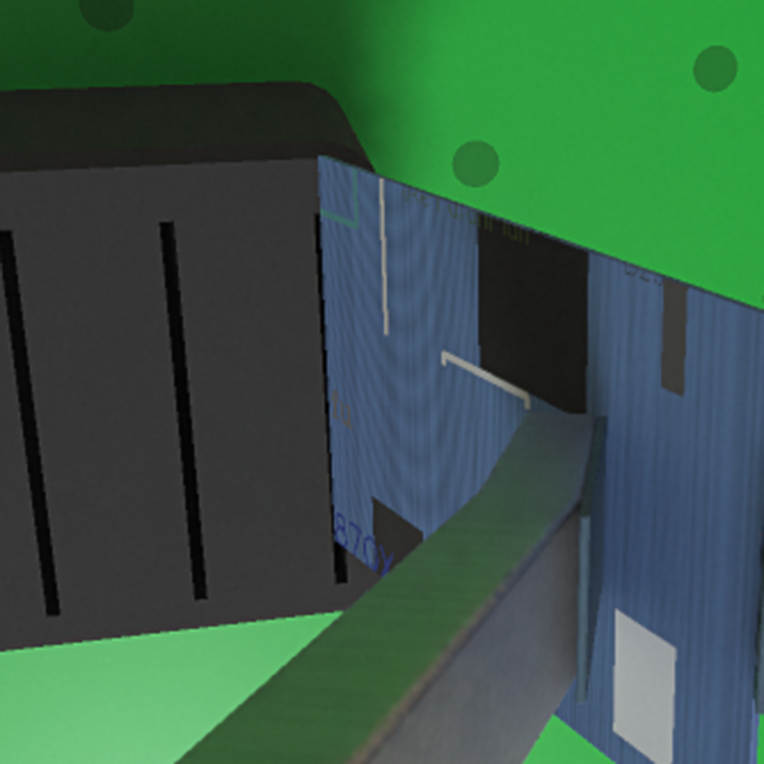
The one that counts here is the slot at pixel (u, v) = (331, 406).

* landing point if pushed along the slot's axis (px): (326, 345)
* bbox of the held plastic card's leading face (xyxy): [317, 165, 339, 530]
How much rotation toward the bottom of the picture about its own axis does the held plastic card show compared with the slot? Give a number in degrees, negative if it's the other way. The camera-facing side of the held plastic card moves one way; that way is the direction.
-0.9
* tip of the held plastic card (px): (329, 354)
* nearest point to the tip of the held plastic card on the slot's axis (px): (334, 416)
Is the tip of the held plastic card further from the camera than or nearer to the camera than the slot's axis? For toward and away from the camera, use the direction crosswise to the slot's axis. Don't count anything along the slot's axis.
nearer
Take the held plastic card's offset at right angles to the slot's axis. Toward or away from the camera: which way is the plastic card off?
Toward the camera
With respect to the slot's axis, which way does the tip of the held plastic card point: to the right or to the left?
left
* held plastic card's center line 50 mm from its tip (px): (536, 476)
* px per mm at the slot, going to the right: 7.4
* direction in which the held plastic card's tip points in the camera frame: [-0.59, -0.25, 0.77]
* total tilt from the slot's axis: 21.5°
